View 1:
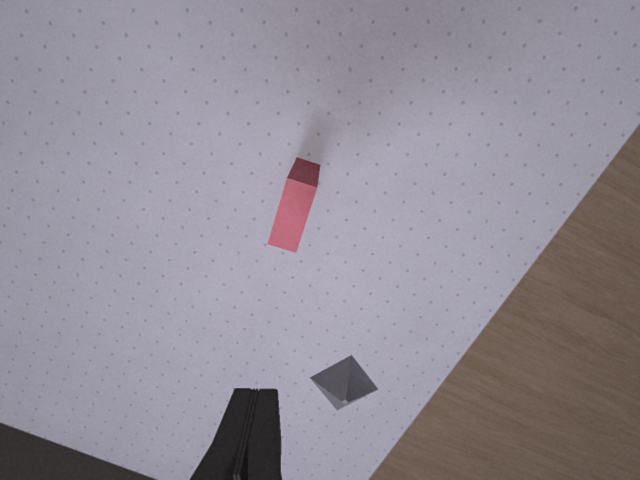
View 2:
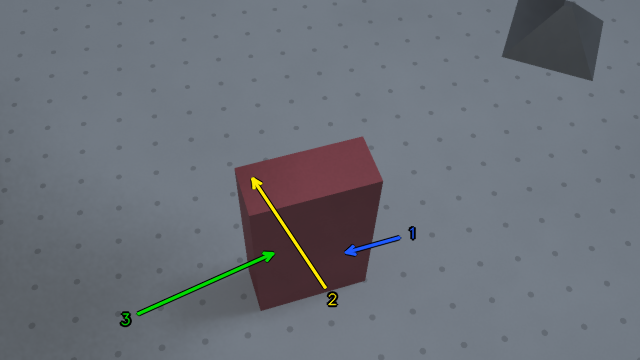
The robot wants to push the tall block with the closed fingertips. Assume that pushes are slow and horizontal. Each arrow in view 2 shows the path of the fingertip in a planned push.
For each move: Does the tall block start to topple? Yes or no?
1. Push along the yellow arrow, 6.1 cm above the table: Yes
